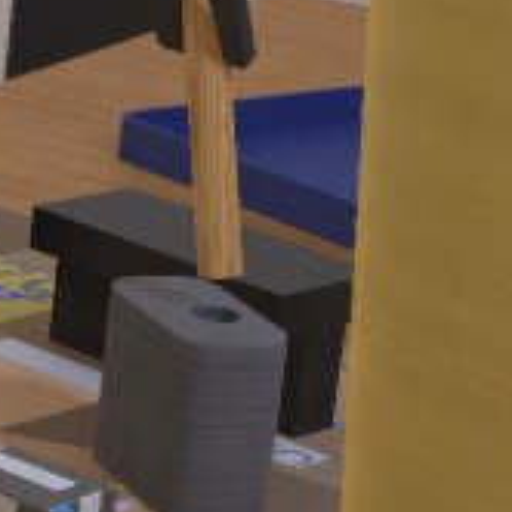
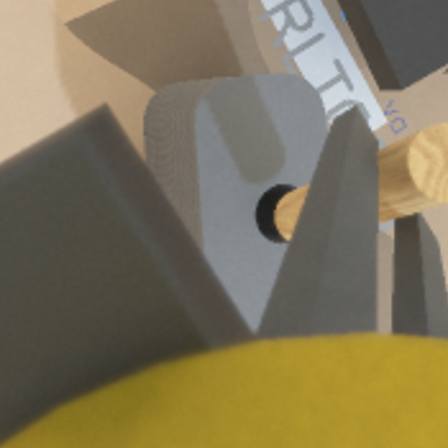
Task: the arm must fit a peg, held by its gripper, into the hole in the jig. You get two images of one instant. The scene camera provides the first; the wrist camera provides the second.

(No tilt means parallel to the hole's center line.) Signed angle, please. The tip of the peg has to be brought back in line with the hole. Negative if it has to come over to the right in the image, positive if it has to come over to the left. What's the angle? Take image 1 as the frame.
10.1°
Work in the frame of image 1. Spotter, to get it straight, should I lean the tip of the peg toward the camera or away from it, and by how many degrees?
Away from the camera, 6.4°
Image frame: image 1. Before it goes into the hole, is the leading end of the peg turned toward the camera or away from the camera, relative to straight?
toward
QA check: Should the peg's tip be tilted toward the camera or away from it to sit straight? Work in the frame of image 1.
The tip should be tilted 6.4° away from the camera.
